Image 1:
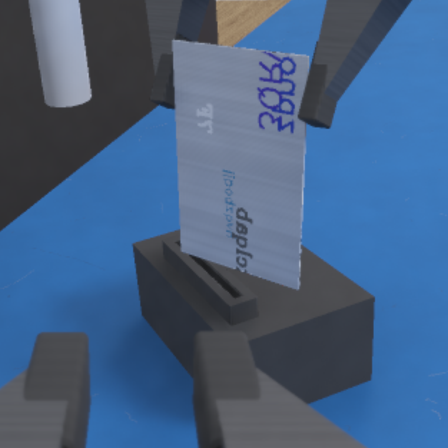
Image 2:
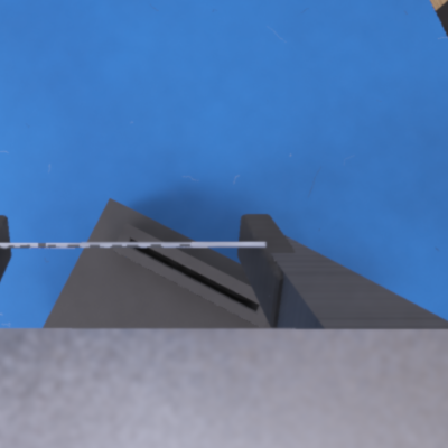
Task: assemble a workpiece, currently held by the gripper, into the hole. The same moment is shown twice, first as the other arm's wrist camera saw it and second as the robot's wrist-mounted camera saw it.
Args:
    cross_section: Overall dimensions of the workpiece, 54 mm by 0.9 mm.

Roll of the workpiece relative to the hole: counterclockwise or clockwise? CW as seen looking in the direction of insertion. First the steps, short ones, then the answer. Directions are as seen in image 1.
Across its tip, its midline runs from (184, 252) to (295, 288)
Matched to the hole, that would run from (207, 242) to (271, 300)
So it's rolled about 27° counterclockwise
So: counterclockwise
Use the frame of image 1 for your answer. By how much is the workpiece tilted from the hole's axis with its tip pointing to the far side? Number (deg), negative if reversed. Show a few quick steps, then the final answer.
Tip at (237, 269)
50 mm back along its center line: (236, 148)
If it were straight, that would be at (229, 149)
The difference has a component of 0.7 px to the far side
At about 1.04 px/mm, that's 0.7 / 1.04 = 0.7 mm
Its tail end leans asin(0.7 / 50) = 1° that way, so its tip points to the near side
So: -1
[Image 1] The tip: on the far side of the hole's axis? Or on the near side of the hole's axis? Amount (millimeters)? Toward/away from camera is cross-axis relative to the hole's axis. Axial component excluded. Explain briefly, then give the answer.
Tip at (237, 269), hole at (205, 266)
Gap along the axis ≈ 10.5 mm
Pushed straight in, it lands at (238, 292)
Its miss has a component of 28.5 px to the near side
Scale that way ≈ 1.27 px/mm
Offset = 28.5 / 1.27 = 22.4 mm
So: near side, 22.4 mm
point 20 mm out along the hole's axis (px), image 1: (202, 224)
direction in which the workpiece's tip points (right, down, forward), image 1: [0.07, 0.88, 0.47]
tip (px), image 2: (133, 246)
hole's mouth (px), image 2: (192, 274)
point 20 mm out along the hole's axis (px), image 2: (200, 275)
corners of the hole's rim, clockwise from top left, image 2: (131, 238), (260, 304), (256, 311), (127, 244)
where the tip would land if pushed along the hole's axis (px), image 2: (133, 247)
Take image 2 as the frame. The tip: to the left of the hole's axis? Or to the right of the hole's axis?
left
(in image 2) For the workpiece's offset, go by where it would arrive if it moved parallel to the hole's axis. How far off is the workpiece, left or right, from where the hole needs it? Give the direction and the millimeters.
23.4 mm left
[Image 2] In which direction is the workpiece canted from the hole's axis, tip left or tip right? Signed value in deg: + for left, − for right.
-2
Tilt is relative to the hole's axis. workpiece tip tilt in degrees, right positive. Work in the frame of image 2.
2
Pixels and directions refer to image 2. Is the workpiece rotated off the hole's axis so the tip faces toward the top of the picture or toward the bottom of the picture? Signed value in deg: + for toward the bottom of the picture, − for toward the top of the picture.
-2
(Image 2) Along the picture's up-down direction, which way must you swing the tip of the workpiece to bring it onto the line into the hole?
Downward
